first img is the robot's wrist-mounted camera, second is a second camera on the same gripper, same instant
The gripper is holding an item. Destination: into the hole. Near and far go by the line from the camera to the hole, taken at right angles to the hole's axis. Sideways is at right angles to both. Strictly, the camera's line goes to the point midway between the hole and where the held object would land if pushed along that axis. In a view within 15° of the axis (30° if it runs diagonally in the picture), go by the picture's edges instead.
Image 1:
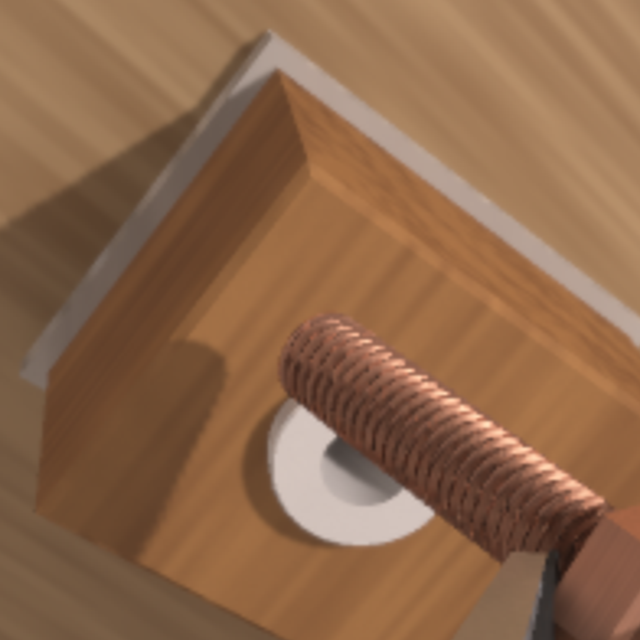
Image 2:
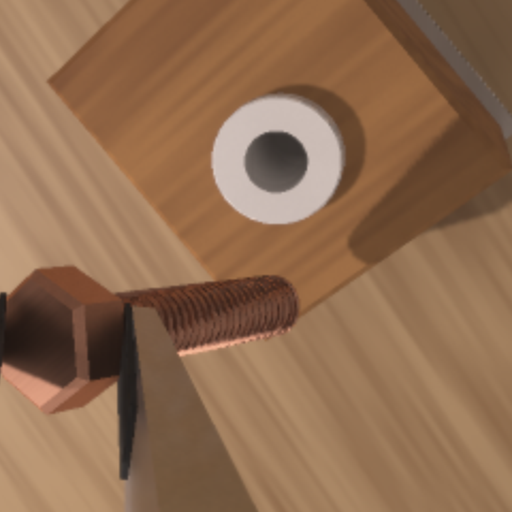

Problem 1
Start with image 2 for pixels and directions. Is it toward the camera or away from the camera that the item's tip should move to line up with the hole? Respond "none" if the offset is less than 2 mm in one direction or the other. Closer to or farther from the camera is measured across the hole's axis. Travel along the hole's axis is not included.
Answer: toward
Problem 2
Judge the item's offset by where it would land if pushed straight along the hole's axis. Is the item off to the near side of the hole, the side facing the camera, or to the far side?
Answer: far
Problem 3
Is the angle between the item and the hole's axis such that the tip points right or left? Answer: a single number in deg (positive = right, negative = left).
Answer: 28
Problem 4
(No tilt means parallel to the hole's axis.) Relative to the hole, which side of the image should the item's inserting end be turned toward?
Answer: Left
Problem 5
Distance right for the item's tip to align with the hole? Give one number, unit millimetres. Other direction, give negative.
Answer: -12.8
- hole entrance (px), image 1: (367, 466)
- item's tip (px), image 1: (319, 356)
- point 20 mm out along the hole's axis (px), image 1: (388, 541)
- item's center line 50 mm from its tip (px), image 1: (604, 571)
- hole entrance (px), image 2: (275, 162)
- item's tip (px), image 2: (274, 305)
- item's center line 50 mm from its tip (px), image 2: (91, 334)
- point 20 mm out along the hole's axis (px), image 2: (259, 185)
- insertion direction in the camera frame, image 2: [0.33, -0.33, 0.88]
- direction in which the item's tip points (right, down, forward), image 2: [0.71, -0.08, 0.70]
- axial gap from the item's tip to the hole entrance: 15.5 mm
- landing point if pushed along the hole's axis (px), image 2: (285, 279)
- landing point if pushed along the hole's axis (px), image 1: (305, 306)
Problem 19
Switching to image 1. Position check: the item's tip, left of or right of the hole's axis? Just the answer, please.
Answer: left
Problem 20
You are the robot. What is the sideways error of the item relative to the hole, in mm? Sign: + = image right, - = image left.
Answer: -2.1 mm
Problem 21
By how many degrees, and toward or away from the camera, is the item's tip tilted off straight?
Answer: 12 degrees, toward the camera.
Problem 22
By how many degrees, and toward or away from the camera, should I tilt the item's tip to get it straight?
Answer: 12 degrees, away from the camera.
